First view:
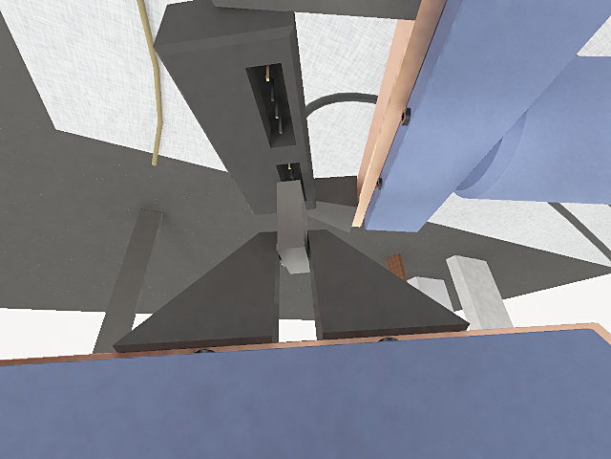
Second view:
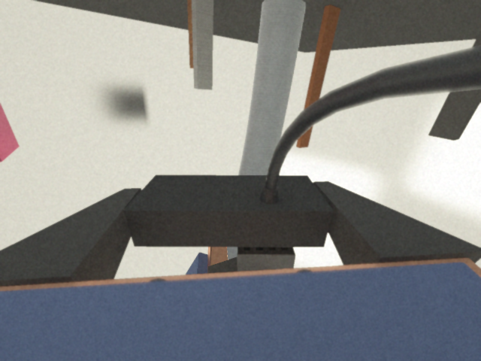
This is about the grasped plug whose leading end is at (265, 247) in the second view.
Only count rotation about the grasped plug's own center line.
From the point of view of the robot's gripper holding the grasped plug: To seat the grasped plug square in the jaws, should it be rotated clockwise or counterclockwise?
clockwise
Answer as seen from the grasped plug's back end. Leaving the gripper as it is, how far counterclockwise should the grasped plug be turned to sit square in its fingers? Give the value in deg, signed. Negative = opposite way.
-7
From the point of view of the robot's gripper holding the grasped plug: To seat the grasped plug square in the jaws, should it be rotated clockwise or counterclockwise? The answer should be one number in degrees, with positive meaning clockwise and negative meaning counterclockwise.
7
